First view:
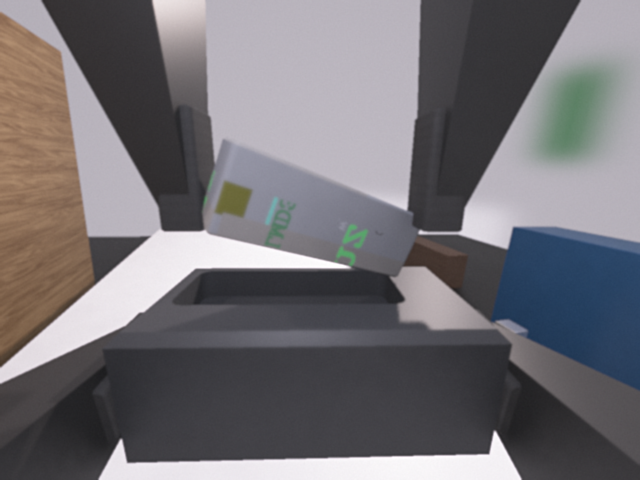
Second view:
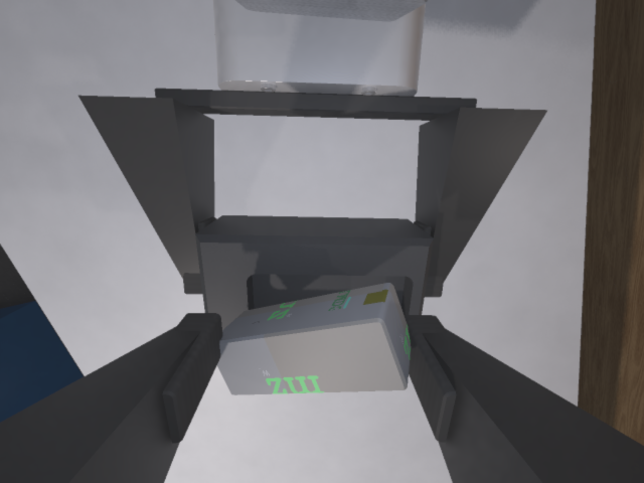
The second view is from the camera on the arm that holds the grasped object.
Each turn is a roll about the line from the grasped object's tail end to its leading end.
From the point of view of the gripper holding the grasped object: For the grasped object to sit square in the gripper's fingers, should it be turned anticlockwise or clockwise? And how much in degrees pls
24° clockwise
